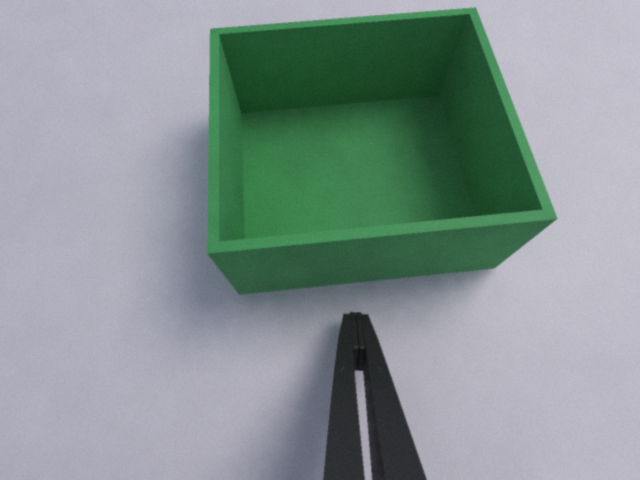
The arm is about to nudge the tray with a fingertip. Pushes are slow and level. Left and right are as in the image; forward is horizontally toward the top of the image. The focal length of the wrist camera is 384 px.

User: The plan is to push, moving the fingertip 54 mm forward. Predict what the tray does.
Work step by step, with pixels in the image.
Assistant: The push goes from (354, 322) to (351, 212).
In the image, it goes mostly up.
The center of mass is at (355, 160). Projected to the push's height, it's at (353, 176).
The push's line passes through the center of mass.
Pushing up, through the center of mass, slides it with almost no turn.
Answer: It slides along with almost no turn.

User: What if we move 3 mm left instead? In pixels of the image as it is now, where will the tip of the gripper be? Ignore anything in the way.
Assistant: (347, 322)

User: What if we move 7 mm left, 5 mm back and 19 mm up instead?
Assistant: (340, 325)
